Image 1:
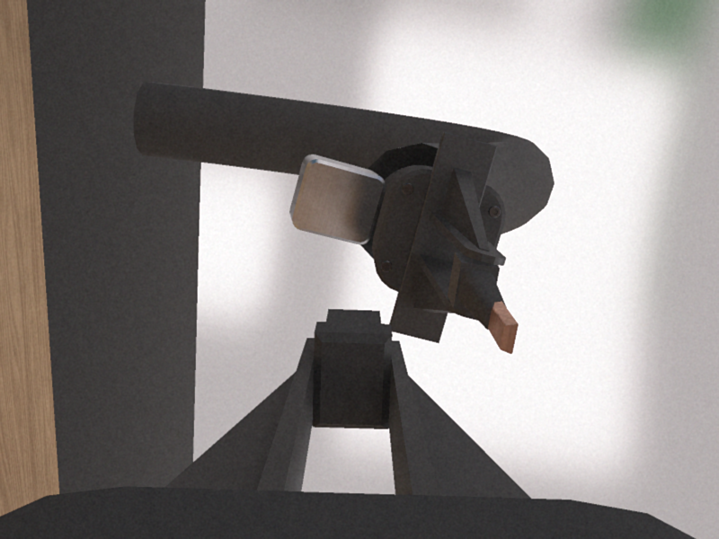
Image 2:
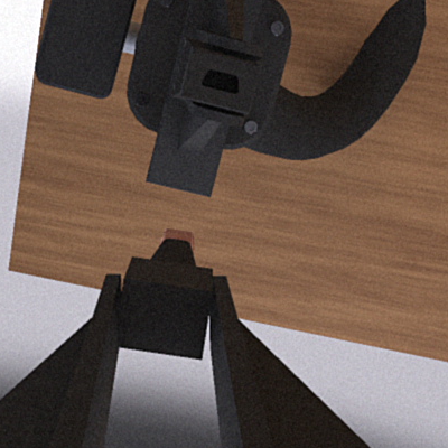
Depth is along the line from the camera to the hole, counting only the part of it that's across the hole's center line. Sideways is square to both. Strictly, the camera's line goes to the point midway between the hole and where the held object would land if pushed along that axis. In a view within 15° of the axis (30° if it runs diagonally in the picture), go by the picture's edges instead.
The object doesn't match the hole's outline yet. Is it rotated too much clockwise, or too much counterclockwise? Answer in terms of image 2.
It's rotated too much counterclockwise.

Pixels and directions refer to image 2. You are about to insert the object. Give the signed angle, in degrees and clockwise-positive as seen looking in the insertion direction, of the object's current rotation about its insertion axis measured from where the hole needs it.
-6°

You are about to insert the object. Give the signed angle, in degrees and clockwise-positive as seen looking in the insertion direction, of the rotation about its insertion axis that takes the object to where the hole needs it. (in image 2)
+6°

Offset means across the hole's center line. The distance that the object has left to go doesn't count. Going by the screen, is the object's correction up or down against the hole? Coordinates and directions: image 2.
The correction is up on the screen.

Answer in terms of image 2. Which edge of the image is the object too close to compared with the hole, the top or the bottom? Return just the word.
bottom

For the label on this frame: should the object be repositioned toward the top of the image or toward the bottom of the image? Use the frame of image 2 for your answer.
Top

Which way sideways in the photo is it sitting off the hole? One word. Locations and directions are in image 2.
left

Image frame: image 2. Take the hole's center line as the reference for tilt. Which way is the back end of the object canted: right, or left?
It's canted left.

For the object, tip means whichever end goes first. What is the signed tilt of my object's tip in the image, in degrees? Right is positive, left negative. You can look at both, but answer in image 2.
3°
